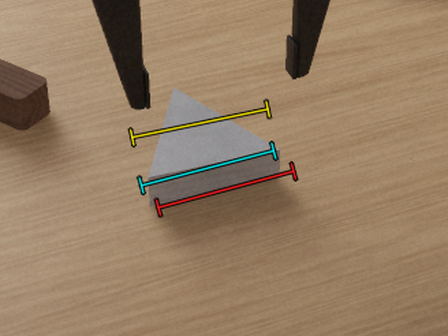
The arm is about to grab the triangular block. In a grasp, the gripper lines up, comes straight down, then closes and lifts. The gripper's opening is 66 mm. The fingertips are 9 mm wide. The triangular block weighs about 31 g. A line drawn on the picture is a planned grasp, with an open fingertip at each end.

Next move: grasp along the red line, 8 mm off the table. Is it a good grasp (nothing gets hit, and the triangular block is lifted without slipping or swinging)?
No.
